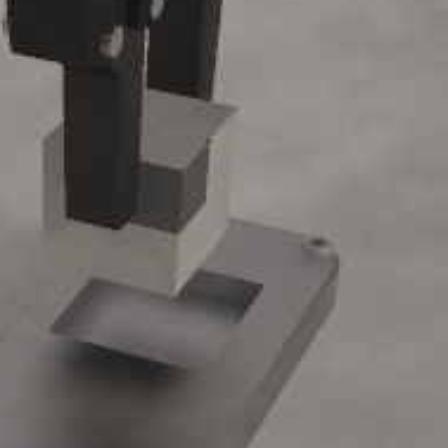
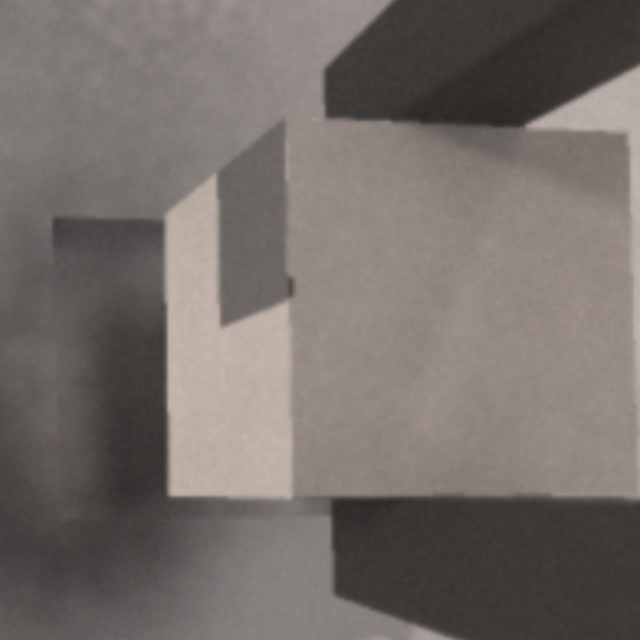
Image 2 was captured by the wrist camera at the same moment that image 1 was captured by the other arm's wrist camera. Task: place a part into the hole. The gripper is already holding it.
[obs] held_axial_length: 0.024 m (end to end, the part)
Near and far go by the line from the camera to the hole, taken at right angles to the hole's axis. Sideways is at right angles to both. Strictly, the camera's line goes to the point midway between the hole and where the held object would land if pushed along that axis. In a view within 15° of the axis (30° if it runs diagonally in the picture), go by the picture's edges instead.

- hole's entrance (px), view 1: [158, 307]
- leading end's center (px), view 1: [135, 247]
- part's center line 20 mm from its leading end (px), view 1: [140, 146]
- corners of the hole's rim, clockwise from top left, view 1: [115, 247], [265, 284], [204, 374], [47, 331]
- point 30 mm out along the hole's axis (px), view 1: [165, 163]
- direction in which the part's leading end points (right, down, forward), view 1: [0.01, 0.76, 0.65]
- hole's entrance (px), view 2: [202, 368]
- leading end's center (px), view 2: [300, 355]
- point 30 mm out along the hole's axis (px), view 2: [350, 305]
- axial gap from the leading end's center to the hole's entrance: 11.4 mm
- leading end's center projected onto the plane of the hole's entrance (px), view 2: [250, 374]
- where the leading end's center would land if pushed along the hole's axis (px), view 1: [134, 299]
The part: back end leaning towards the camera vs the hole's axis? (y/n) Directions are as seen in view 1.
no
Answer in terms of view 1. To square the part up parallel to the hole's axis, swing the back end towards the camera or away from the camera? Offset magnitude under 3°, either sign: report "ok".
ok
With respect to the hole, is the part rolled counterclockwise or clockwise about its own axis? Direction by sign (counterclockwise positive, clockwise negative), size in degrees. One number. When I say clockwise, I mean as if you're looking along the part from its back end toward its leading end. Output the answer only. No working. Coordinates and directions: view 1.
0
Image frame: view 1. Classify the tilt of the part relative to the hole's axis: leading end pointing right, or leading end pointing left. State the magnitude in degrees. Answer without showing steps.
left, 1°
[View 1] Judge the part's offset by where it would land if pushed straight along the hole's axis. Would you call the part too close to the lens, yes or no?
No
